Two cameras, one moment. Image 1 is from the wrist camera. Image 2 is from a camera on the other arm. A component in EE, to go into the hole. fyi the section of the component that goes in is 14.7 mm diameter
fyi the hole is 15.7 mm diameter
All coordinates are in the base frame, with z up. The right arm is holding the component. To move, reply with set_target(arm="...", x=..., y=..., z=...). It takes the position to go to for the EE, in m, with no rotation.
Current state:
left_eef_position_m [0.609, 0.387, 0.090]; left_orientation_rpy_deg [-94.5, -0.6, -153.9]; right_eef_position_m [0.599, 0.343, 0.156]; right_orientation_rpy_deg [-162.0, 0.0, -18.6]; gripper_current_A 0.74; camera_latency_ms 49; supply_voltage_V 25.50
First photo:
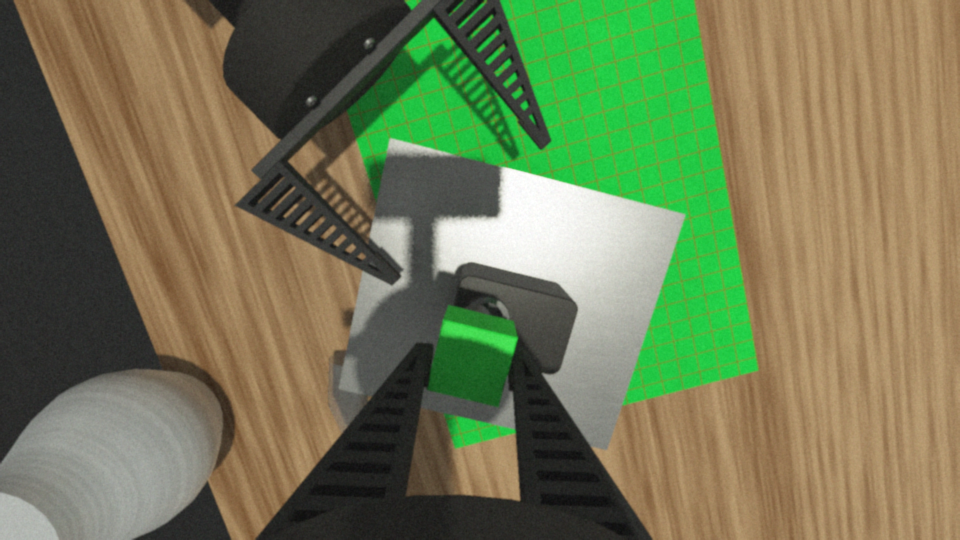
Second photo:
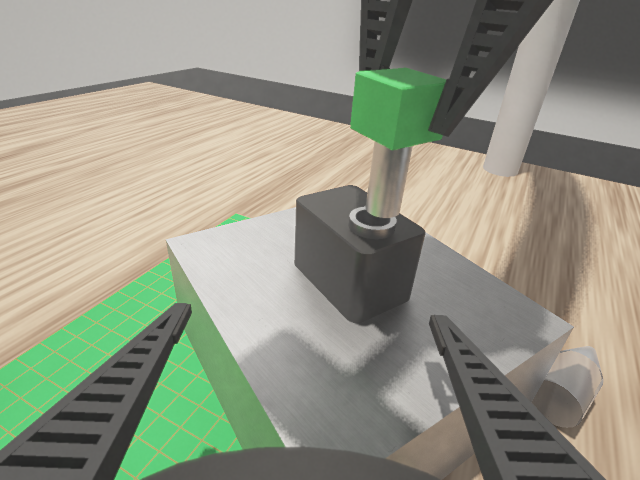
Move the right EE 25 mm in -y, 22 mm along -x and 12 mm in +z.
set_target(arm="right", x=0.577, y=0.318, z=0.168)

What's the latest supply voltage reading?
25.50 V
